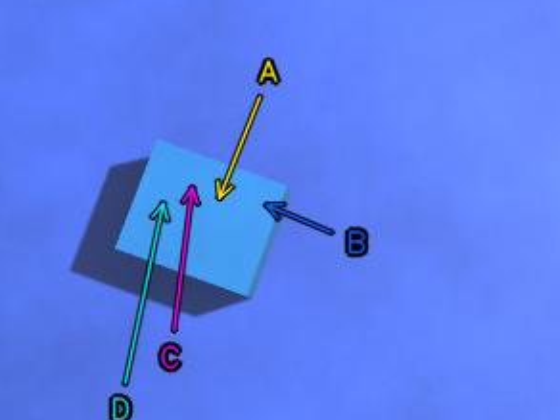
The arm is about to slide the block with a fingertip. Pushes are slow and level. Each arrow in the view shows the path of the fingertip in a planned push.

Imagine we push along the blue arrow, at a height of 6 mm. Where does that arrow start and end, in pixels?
From (331, 232) to (266, 205)

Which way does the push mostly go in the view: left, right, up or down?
left

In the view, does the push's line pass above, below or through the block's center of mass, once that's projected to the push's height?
Above it

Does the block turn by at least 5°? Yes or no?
Yes
